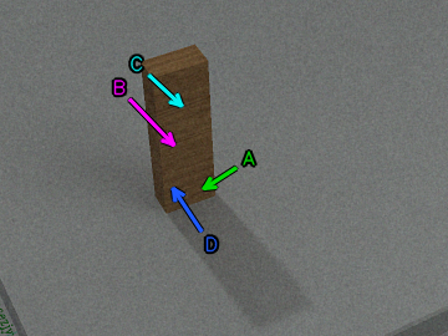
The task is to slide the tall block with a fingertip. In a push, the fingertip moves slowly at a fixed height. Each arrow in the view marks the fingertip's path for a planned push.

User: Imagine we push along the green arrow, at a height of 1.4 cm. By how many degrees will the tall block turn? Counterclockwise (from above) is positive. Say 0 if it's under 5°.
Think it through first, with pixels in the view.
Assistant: The push goes from (235, 168) to (204, 188).
In the view, it goes mostly left.
The center of mass is at (180, 132). Projected to the push's height, it's at (184, 183).
The push's line passes below the center of mass.
Pushing left, below the center of mass, turns it clockwise.
Answer: -36
